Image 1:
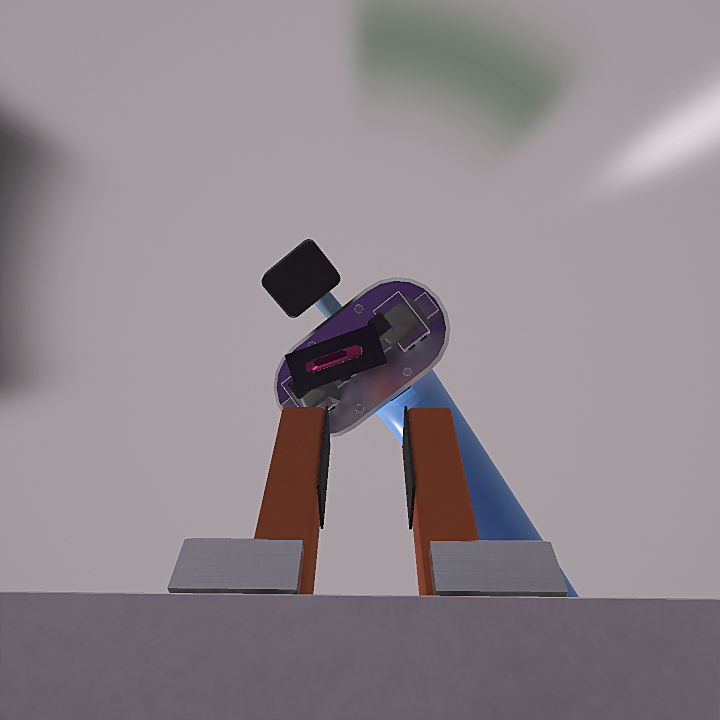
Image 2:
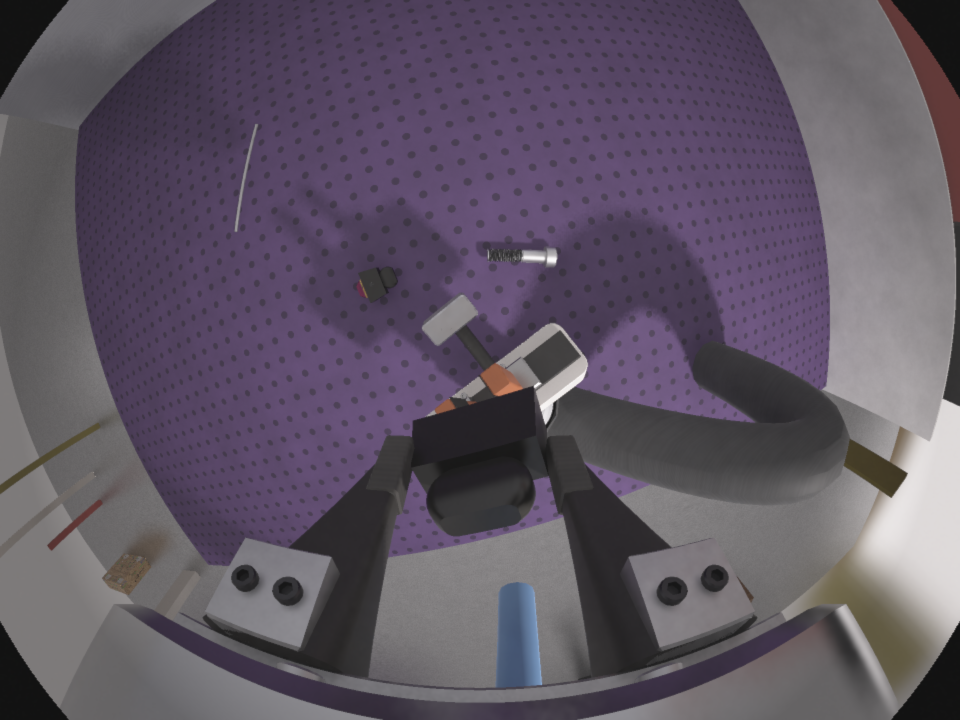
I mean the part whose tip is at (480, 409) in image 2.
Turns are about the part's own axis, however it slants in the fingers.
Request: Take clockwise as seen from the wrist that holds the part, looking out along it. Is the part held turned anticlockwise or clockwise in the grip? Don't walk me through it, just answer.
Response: anticlockwise
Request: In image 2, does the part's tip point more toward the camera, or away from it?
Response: away
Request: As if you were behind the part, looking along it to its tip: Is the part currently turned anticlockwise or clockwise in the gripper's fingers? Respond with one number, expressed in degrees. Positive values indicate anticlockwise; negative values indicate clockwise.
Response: 19
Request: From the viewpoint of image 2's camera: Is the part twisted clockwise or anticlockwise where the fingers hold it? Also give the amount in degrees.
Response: anticlockwise, 19°
